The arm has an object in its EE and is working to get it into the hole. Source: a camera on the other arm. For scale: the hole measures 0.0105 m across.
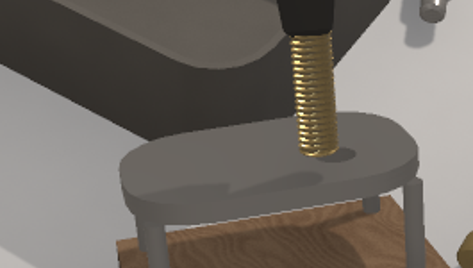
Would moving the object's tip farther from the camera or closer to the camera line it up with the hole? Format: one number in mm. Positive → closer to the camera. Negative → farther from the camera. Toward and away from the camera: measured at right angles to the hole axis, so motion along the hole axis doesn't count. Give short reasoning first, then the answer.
Tip at (319, 149), hole at (335, 154)
Gap along the axis ≈ 6.1 mm
Pushed straight in, it lands at (320, 173)
Its miss has a component of 17.4 px closer to the camera
Scale that way ≈ 1.51 px/mm
Offset = 17.4 / 1.51 = 11.5 mm
Answer: -11.5

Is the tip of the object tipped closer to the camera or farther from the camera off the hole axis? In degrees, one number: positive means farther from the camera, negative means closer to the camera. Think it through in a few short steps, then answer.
If it were straight, the object would be seen about 69° from end-on
It's seen about 69° from end-on
Its back end leans 69 - 69 = 0°
Answer: 0

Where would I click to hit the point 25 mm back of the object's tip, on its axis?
(311, 50)

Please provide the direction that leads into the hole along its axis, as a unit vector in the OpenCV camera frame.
[0.08, 0.94, 0.34]

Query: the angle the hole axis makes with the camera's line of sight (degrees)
68°

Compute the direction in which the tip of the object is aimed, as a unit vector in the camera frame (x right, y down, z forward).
[0.08, 0.94, 0.34]

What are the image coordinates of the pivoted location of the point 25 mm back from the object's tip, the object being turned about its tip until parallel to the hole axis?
(311, 50)

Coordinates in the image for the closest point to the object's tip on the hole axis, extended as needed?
(334, 132)
